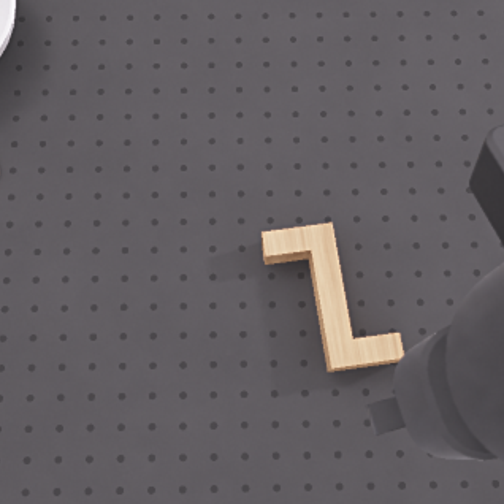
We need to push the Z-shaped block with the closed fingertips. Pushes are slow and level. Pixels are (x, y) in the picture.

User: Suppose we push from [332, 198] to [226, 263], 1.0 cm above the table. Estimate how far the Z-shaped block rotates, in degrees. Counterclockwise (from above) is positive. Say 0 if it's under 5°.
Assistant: 20
